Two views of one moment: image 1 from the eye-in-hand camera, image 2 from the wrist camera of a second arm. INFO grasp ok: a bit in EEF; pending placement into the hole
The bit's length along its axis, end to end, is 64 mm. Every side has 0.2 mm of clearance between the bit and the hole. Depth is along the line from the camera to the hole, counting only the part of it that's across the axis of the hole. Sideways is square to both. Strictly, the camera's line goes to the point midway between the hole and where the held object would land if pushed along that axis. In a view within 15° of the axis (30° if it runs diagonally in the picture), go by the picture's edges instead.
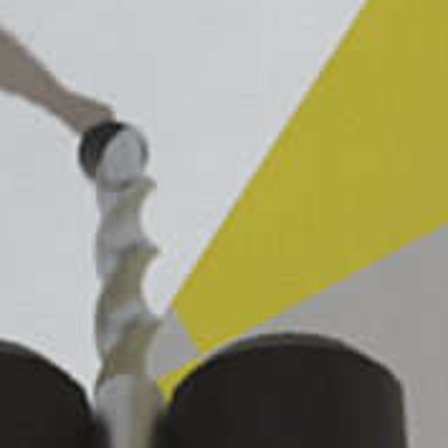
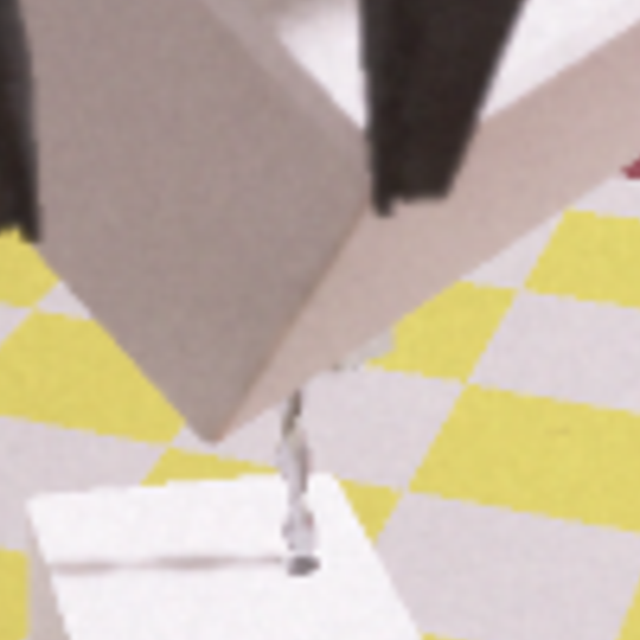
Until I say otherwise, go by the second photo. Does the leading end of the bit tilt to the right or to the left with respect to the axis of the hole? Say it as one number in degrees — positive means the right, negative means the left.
6
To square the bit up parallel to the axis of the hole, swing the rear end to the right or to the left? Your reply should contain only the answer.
right
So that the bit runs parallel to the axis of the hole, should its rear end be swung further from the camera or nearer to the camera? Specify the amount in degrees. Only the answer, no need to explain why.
further, 8 deg
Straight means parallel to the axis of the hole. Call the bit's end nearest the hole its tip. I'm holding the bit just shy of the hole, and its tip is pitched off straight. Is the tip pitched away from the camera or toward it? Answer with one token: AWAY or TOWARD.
AWAY
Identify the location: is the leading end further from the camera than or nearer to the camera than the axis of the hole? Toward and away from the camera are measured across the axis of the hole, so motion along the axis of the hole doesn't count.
further
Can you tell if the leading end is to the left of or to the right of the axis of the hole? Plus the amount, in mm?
right, 0.3 mm
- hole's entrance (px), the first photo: [111, 154]
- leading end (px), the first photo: [126, 155]
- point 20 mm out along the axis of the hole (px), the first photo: [168, 274]
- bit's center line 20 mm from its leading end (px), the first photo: [127, 283]
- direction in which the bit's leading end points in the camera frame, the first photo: [0.01, -0.45, 0.89]
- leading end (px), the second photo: [300, 550]
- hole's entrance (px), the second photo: [297, 564]
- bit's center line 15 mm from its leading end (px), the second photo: [291, 445]
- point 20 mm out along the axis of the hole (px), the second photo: [305, 410]
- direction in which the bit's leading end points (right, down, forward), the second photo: [0.13, 0.80, 0.59]
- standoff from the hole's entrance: 1.4 mm
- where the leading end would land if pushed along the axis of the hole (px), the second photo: [299, 560]
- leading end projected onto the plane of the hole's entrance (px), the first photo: [122, 148]
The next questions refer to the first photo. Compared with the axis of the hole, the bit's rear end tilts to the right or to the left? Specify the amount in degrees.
left, 9 deg
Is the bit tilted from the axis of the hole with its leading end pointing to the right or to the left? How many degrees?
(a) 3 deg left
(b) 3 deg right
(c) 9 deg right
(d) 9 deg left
c
